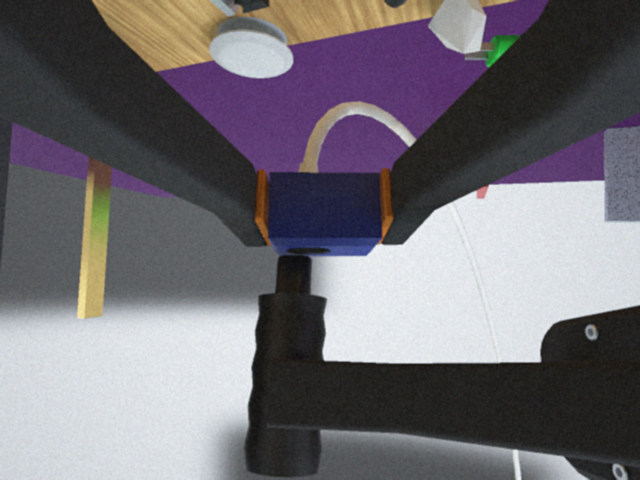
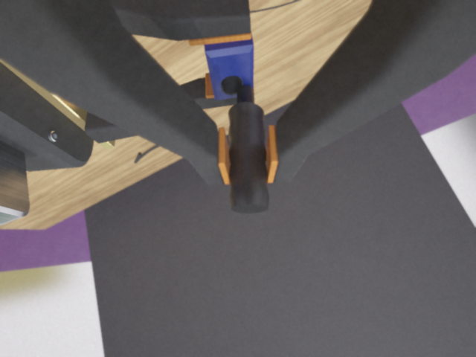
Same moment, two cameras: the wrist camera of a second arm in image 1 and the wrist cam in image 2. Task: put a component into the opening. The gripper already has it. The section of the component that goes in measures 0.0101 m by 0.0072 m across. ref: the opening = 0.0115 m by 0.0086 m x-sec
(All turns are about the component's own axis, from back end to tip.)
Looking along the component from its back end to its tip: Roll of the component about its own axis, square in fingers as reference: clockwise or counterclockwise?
Counterclockwise

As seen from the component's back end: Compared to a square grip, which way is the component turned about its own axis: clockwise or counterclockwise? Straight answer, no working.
Counterclockwise

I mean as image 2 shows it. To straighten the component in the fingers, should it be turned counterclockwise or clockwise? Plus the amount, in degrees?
8.3 degrees clockwise
